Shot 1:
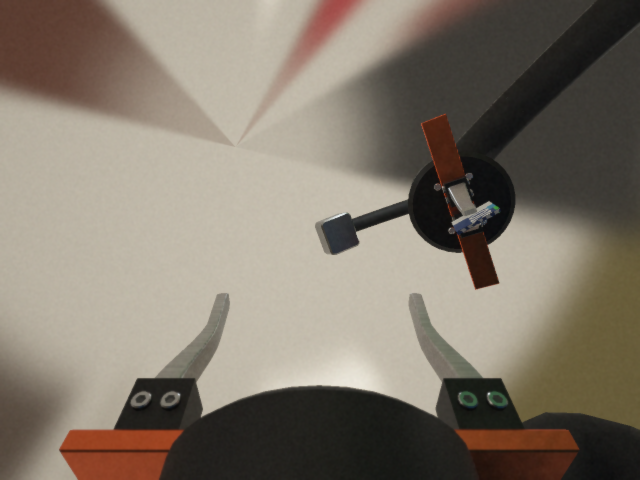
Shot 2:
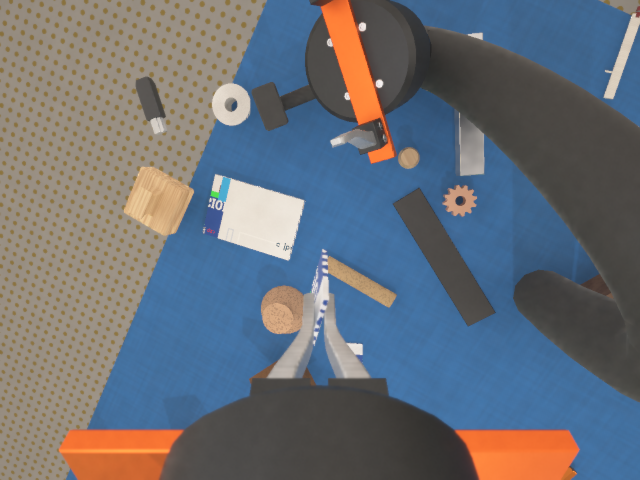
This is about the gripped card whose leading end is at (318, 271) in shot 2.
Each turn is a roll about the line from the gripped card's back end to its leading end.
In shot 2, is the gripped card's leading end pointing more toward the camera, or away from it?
away
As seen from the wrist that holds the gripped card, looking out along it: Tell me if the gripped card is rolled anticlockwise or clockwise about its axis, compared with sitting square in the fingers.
clockwise
